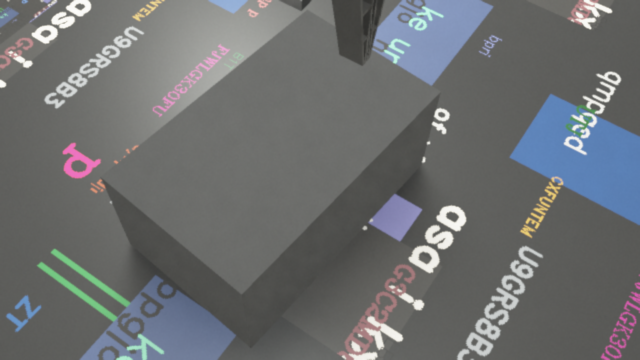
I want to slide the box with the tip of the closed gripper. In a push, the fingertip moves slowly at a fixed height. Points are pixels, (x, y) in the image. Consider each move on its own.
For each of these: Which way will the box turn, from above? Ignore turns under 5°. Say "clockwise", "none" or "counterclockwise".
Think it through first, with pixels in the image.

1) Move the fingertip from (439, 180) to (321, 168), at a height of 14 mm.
Center of mass: (280, 170)
Looking along the push, its line passes 26 mm right of the center of mass.
Pushing on the right turns it counterclockwise.
Answer: counterclockwise

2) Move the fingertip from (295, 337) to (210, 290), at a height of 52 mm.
Center of mass: (280, 170)
Looking along the push, its line passes 105 mm left of the center of mass.
Pushing on the left turns it clockwise.
Answer: clockwise
